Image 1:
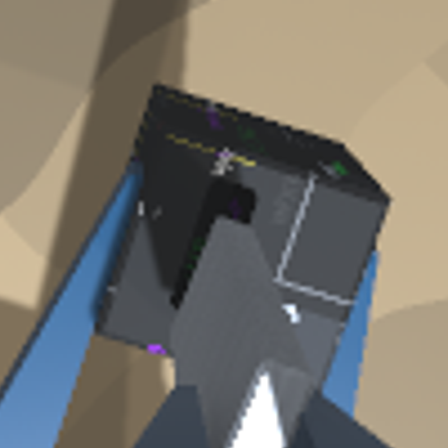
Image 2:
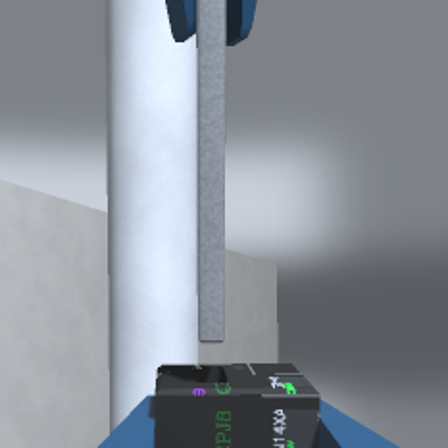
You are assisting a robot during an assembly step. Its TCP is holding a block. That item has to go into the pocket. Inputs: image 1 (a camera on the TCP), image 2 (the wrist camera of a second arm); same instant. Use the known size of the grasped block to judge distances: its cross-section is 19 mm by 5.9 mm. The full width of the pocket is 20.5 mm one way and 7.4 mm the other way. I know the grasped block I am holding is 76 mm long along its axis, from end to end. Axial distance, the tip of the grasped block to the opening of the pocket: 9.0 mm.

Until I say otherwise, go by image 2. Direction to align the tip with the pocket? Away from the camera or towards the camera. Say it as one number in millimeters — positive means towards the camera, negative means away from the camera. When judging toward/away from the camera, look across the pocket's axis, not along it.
-3.0
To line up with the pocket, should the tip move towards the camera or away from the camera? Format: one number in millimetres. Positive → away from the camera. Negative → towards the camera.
3.0
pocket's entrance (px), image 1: (213, 249)
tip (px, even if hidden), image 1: (211, 283)
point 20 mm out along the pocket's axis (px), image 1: (222, 280)
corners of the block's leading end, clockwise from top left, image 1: (220, 219), (250, 231), (203, 346), (173, 335)
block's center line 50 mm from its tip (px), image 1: (236, 383)
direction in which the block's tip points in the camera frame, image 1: [-0.01, -0.23, 0.97]
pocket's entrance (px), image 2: (210, 374)
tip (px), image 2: (211, 337)
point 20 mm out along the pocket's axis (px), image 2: (209, 288)
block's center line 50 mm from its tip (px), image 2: (211, 107)
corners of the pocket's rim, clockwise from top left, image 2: (192, 366), (222, 366), (229, 382), (195, 382)
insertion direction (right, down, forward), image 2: [0.01, 0.99, 0.17]
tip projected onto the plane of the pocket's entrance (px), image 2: (211, 376)
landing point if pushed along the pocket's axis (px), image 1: (208, 269)
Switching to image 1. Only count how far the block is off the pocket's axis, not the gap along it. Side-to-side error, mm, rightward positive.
-0.8 mm
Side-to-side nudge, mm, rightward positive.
0.8 mm
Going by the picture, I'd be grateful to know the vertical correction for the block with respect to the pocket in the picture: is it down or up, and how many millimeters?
Up, 2.9 mm
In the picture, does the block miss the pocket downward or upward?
It misses downward in the picture.
